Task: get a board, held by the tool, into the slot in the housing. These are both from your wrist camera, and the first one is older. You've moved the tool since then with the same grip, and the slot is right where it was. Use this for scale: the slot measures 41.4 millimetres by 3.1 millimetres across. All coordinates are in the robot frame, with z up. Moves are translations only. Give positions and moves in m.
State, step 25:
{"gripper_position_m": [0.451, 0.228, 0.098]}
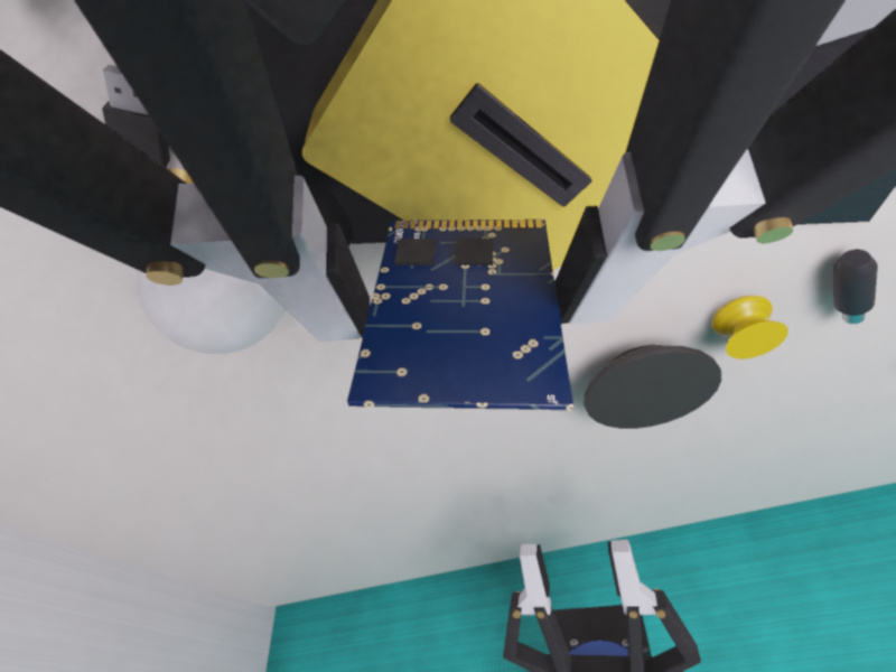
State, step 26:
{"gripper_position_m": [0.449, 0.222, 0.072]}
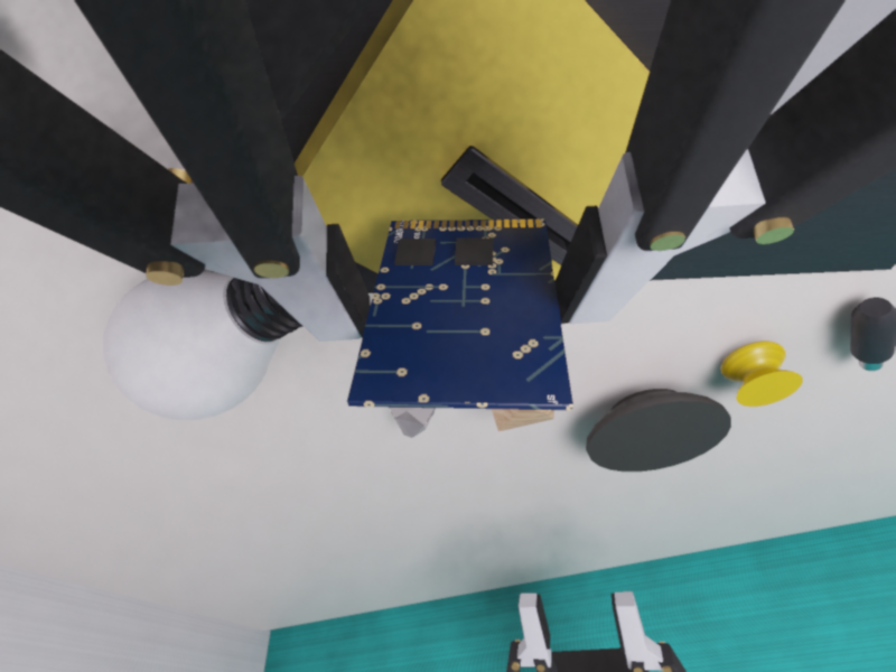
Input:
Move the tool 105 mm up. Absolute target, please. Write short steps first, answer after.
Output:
Now at [0.449, 0.222, 0.072]
Move by [0.000, 0.000, 0.105]
x: 0.449 + 0.000 = 0.449
y: 0.222 + 0.000 = 0.222
z: 0.072 + 0.105 = 0.177
Final answer: [0.449, 0.222, 0.177]
